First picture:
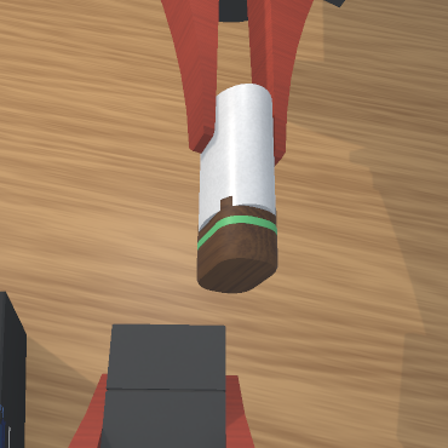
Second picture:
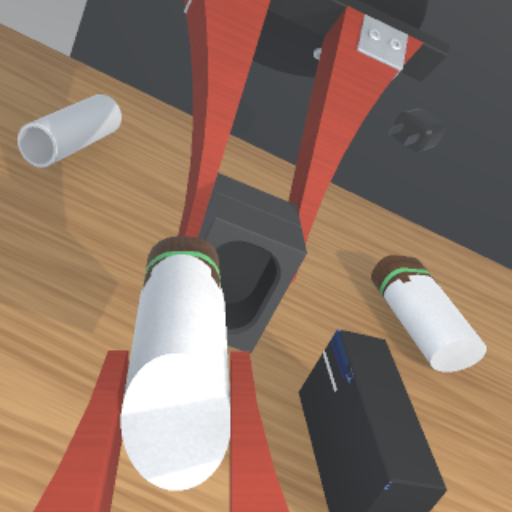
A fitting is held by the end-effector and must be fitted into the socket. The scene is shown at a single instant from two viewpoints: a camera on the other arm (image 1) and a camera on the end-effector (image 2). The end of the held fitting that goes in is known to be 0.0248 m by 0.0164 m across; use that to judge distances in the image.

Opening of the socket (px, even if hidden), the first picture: (172, 348)
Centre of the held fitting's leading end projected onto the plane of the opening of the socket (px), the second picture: (186, 247)
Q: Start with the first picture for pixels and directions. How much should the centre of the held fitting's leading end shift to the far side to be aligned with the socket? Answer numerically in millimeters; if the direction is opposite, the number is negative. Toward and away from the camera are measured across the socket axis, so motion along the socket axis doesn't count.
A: 6.5
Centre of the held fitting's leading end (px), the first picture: (236, 277)
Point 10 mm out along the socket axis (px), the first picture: (174, 312)
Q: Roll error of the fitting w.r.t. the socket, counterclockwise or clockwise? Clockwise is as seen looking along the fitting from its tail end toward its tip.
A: Counterclockwise
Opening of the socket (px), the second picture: (233, 289)
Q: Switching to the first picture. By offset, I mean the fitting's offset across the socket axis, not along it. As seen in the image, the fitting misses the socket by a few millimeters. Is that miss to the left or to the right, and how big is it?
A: To the right, 16.0 mm
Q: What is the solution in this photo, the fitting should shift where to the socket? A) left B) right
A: A
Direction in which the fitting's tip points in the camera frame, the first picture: [-0.01, 0.92, -0.38]
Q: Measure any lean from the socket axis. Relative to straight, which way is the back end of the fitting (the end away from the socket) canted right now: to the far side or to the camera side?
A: Camera side
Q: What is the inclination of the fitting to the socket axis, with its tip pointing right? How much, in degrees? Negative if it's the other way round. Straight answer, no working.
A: 0
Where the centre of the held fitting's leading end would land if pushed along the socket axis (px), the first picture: (236, 341)
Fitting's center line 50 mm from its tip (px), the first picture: (235, 119)
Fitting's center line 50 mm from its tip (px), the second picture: (176, 418)
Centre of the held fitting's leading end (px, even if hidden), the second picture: (183, 283)
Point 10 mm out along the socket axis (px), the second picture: (234, 310)
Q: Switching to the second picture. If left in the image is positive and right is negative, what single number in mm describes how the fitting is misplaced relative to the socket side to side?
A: +12.4 mm
